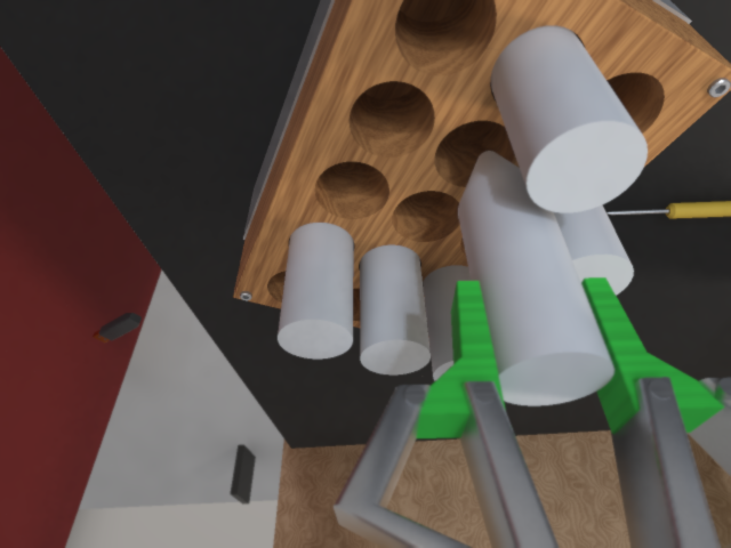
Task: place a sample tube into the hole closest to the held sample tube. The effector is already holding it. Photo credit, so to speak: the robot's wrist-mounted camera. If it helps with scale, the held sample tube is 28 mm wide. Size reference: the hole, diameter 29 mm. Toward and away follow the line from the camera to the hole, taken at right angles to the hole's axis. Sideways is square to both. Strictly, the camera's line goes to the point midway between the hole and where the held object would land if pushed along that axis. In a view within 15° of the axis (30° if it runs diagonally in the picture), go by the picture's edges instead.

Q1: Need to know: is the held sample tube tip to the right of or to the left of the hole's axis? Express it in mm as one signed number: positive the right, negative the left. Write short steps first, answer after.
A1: Tip at [487, 158], hole at [474, 156]
Gap along the axis ≈ 1.8 mm
Pushed straight in, it lands at [486, 155]
Its miss has a component of 11.6 px to the right
Scale that way ≈ 2.89 px/mm
Offset = 11.6 / 2.89 = 4.0 mm
=> +4.0
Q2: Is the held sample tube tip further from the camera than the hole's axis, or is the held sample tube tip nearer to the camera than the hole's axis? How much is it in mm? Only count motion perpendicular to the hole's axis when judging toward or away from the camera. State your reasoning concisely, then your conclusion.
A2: Tip at [487, 158], hole at [474, 156]
Gap along the axis ≈ 1.8 mm
Pushed straight in, it lands at [486, 155]
Its miss has a component of 3.7 px further from the camera
Scale that way ≈ 2.19 px/mm
Offset = 3.7 / 2.19 = 1.7 mm
=> 1.7 mm further
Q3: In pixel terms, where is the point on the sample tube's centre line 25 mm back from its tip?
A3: [501, 206]
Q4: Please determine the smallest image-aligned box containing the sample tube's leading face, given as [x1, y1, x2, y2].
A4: [477, 150, 497, 166]
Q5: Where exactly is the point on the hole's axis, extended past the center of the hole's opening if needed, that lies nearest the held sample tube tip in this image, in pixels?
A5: [475, 159]
